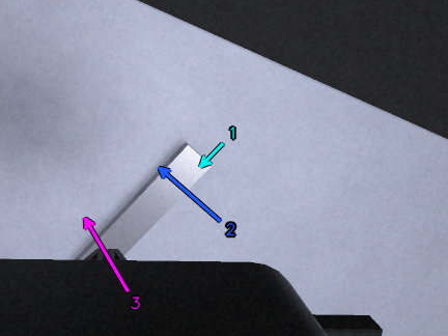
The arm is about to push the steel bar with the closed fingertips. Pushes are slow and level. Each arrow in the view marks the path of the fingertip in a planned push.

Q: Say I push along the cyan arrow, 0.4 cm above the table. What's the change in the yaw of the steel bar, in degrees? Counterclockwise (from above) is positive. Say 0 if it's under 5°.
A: 0
